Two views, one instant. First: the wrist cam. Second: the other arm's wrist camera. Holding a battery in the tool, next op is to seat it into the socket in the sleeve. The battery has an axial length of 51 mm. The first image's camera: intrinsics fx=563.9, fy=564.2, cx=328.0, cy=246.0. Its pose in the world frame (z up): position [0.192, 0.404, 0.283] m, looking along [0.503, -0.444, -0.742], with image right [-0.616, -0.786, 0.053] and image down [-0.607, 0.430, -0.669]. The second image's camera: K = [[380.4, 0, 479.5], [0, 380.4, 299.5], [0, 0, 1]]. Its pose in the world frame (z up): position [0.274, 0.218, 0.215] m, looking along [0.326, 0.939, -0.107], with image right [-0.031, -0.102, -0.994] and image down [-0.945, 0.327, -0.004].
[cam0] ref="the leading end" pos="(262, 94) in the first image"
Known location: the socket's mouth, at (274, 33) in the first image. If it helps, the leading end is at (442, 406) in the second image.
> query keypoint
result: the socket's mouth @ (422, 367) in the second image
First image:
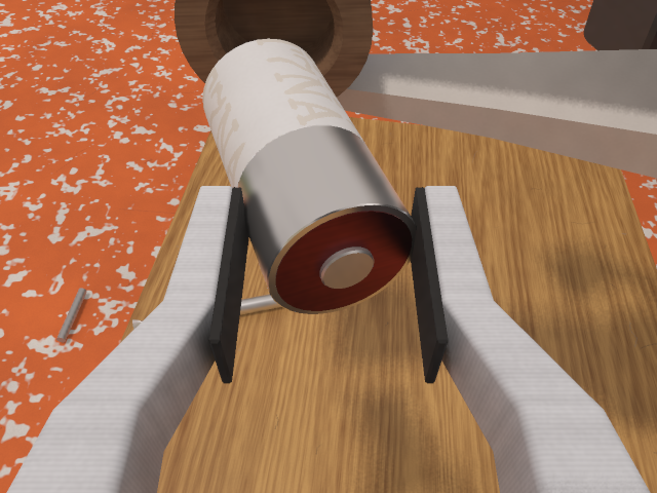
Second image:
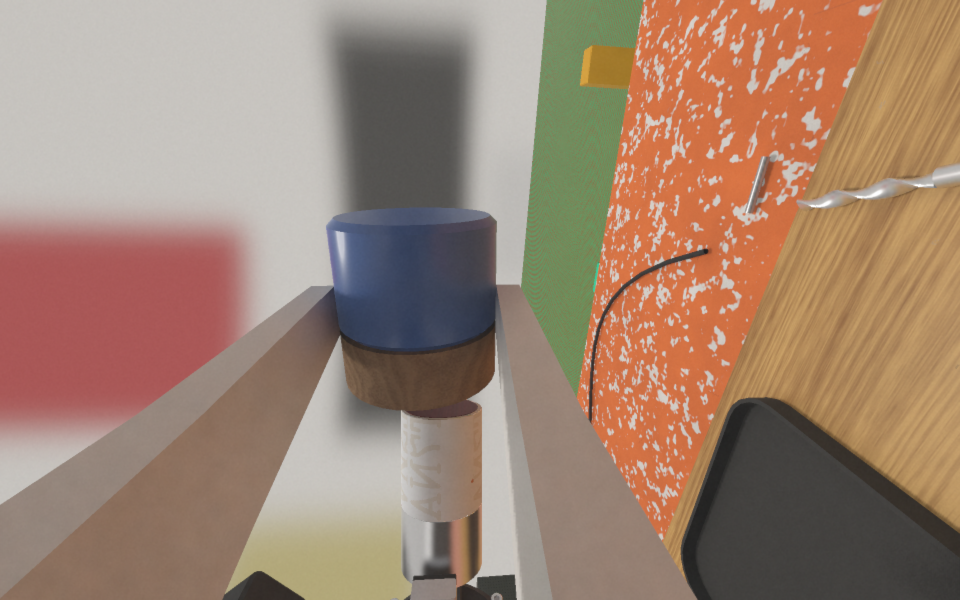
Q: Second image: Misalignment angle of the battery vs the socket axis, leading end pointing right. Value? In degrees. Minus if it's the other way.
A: 3

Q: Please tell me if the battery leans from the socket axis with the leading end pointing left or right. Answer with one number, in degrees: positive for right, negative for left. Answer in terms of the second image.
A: 3

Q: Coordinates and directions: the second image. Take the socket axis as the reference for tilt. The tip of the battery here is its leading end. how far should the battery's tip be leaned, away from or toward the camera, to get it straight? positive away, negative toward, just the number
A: -20°

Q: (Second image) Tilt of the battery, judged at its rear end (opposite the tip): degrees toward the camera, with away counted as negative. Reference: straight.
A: 20°

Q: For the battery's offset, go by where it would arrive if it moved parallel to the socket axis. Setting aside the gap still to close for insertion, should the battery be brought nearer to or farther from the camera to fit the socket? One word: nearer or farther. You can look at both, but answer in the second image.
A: nearer

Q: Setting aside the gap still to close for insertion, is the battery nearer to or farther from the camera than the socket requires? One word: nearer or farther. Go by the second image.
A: farther

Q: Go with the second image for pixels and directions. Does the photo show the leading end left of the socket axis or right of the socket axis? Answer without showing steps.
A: right

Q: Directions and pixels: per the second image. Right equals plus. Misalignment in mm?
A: 5 mm
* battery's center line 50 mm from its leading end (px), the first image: (345, 265)
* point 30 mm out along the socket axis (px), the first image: (265, 116)
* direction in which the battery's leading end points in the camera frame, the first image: [-0.34, -0.71, 0.61]
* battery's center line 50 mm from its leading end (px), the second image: (441, 561)
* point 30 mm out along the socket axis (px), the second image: (427, 447)
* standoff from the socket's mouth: 16 mm
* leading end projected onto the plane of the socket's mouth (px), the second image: (440, 363)
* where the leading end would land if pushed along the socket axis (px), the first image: (267, 54)
